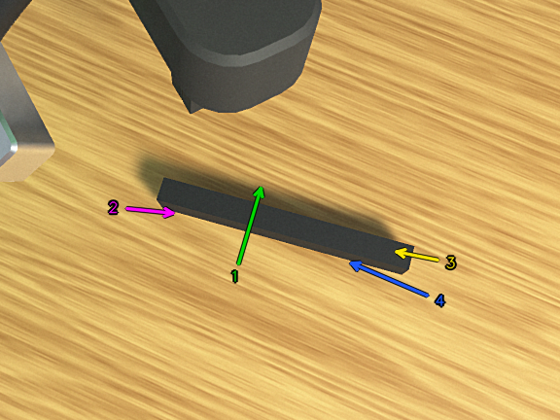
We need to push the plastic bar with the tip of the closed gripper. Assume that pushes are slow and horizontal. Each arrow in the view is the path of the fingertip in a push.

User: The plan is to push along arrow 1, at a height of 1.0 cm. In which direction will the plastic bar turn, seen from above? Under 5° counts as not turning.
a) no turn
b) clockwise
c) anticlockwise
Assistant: b
